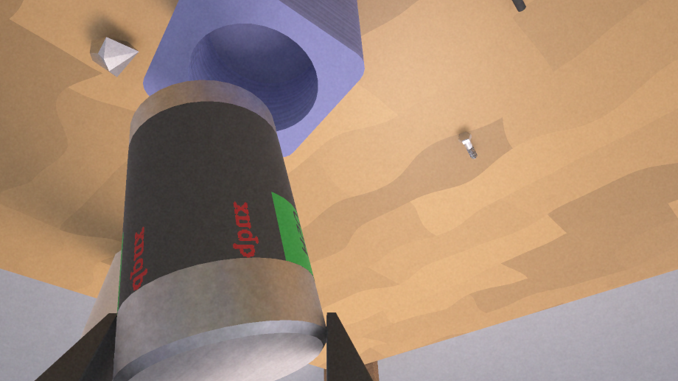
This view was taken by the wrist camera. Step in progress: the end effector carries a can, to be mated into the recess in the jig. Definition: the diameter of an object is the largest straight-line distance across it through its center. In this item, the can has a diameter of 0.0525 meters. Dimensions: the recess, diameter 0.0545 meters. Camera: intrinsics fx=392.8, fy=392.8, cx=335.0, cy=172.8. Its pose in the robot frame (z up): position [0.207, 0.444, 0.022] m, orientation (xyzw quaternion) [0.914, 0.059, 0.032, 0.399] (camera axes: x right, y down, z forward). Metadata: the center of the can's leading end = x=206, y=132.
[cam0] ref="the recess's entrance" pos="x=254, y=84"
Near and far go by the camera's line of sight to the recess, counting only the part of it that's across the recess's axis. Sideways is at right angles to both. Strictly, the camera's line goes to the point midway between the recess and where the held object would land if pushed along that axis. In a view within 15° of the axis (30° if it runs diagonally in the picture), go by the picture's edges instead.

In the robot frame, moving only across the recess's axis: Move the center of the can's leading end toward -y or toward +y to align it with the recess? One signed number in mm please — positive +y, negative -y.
5.7
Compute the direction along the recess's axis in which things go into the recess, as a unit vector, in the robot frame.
[0.00, 0.00, -1.00]
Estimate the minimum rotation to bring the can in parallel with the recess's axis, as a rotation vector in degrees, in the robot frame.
[-2, -15, 0]
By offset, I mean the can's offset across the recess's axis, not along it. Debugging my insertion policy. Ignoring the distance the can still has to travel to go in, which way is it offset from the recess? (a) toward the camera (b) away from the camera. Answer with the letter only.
b
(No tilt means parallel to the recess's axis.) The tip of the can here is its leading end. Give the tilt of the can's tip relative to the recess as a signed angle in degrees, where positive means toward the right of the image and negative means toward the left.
-15°
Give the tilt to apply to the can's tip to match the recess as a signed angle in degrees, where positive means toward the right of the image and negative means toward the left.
+15°
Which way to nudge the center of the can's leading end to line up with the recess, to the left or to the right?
right
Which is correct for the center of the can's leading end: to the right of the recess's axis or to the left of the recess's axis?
left
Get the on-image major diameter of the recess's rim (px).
133
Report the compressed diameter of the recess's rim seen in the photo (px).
105
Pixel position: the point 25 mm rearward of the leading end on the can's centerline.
x=211, y=182
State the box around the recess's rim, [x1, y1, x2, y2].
[188, 23, 318, 132]
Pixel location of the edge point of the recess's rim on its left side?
x=188, y=63
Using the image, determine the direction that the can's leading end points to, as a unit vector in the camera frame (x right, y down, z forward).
[-0.27, -0.75, 0.60]
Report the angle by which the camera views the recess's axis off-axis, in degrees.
36
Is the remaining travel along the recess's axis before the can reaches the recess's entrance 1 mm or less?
no
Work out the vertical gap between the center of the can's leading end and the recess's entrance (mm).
26.6
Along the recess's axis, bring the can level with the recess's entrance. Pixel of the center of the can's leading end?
x=219, y=91
